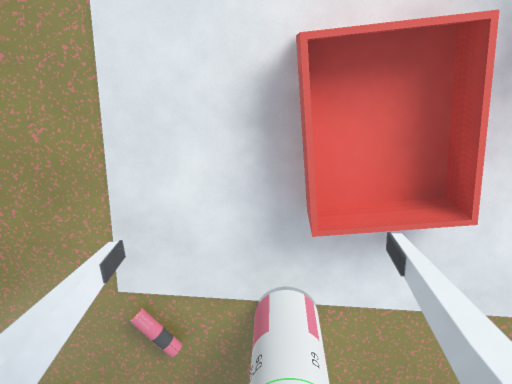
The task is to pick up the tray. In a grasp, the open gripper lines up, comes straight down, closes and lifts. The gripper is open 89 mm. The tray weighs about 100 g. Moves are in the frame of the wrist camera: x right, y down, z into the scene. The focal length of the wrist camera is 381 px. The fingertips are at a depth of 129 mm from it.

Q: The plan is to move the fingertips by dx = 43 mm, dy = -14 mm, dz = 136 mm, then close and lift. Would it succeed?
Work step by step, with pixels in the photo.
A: Open fingertips: (252, 200) and (381, 195)
Their height above the table: 23 mm
Way in: clear.
The fingers overlap it by 20 mm from their tips.
Width at the pads: 3 mm
Once gripped, the pads press on it head-on.
Weight: about 100 g
Center of mass: (383, 127), 67 mm horizontally from the middle of where it's gripped
The pads can hold that.
Answer: Yes.
